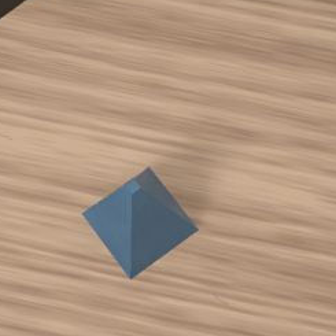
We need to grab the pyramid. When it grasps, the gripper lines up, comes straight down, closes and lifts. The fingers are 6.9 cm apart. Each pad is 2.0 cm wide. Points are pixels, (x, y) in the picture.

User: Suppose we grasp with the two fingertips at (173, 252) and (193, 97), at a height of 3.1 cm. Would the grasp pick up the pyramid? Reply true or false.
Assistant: false
